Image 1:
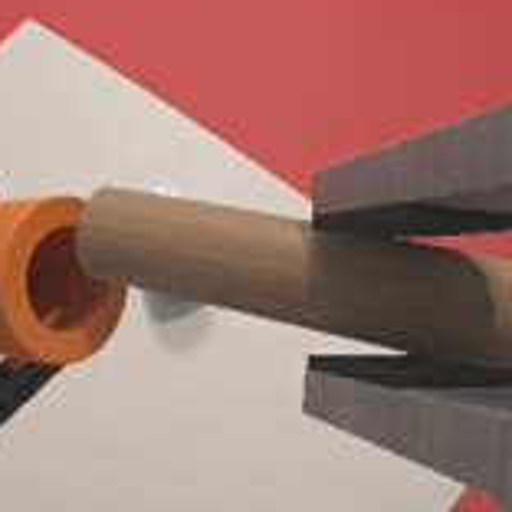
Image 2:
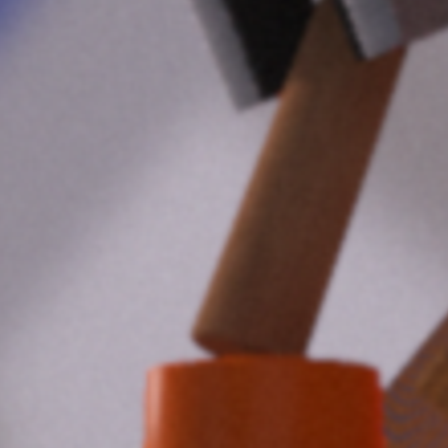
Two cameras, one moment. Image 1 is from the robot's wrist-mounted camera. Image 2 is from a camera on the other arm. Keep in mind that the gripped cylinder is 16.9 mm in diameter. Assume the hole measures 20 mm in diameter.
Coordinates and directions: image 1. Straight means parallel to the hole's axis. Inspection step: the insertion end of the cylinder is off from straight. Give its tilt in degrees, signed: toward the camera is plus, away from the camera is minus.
17°
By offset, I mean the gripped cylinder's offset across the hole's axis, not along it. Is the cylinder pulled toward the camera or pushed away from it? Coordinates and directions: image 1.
pushed
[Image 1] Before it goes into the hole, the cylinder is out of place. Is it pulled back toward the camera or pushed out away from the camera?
Pushed out
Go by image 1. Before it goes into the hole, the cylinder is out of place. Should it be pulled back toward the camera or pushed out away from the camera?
Pulled back
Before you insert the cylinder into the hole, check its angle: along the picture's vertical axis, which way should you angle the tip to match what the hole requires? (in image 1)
Down
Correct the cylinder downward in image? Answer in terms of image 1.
Yes
